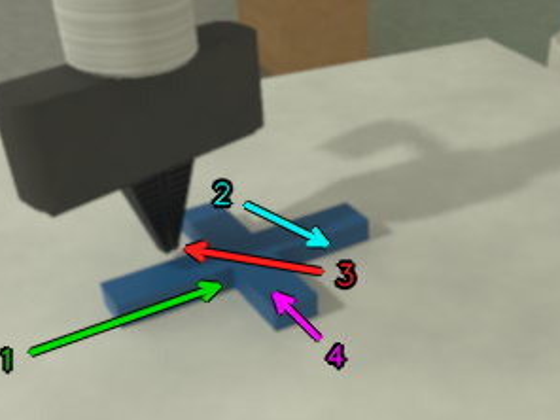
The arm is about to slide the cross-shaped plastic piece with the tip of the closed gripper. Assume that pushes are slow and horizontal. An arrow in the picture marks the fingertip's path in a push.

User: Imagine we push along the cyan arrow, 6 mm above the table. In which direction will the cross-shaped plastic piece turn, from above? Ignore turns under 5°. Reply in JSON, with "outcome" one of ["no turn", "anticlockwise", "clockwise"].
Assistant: {"outcome": "clockwise"}
